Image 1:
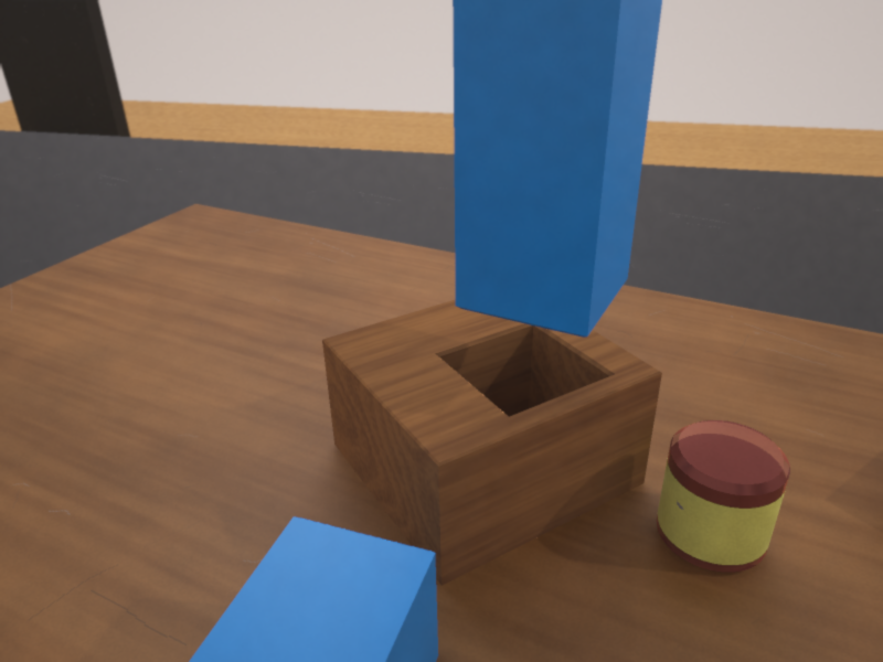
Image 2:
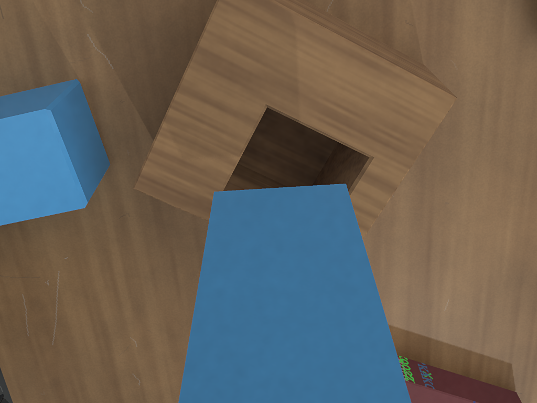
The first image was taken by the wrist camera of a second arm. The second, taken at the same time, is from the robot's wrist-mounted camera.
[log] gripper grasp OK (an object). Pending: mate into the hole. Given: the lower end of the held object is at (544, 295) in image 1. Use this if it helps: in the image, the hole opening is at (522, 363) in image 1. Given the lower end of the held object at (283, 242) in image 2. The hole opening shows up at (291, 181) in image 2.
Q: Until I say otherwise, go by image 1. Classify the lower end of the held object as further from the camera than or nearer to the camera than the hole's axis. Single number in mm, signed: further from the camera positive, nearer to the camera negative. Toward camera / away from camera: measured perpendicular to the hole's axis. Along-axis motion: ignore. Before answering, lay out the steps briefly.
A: Image 1: tip at (544, 295), hole at (522, 363)
Image 2: tip at (283, 242), hole at (291, 181)
Let g be the gap along the axis, d the offset away from image 1's camera, and s the offset to the right in image 1
s ≈ 5.1 mm
In image 1 it looks 19.0 mm out along the axis: 0.84 g + 0.54 d - 0.01 s = 19.0
In image 2 it looks -4.4 mm across the axis (right is positive): 0.95 d + 0.3 s = -4.4
Solving: g = 26.7 mm, d = -6.2 mm
Final answer: -6.2
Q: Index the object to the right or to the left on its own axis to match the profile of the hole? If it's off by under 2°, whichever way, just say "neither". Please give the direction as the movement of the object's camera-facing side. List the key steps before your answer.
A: Across its tip, its midline runs from (488, 283) to (604, 308)
Matched to the hole, that would run from (507, 273) to (585, 320)
So it's rolled about 31° to the right
Final answer: Left
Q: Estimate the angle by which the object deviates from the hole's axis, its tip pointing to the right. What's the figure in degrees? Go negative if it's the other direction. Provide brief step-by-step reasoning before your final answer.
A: Tip at (544, 295)
50 mm back along its center line: (555, 111)
If it were straight, that would be at (555, 111)
The difference has a component of 0.0 px to the left
At about 4.19 px/mm, that's 0.0 / 4.19 = 0.0 mm
Its tail end leans asin(0.0 / 50) = 0° that way
Final answer: 0
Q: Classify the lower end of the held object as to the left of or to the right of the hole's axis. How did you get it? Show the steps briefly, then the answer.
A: Tip at (544, 295), hole at (522, 363)
Gap along the axis ≈ 26.6 mm
Pushed straight in, it lands at (539, 375)
Its miss has a component of 17.2 px to the right
Scale that way ≈ 3.37 px/mm
Offset = 17.2 / 3.37 = 5.1 mm
Final answer: Right
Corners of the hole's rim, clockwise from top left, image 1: (439, 354), (533, 322), (610, 373), (509, 414)
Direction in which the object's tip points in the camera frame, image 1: [0.02, 0.87, 0.50]
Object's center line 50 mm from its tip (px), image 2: (290, 360)
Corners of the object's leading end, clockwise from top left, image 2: (219, 193), (341, 185), (342, 287), (230, 293)
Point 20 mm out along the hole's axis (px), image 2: (294, 210)
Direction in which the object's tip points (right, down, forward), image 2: [-0.01, -0.45, 0.90]
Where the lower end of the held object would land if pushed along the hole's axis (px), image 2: (280, 201)
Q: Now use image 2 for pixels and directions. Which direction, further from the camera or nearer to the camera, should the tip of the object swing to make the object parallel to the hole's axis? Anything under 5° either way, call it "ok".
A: ok
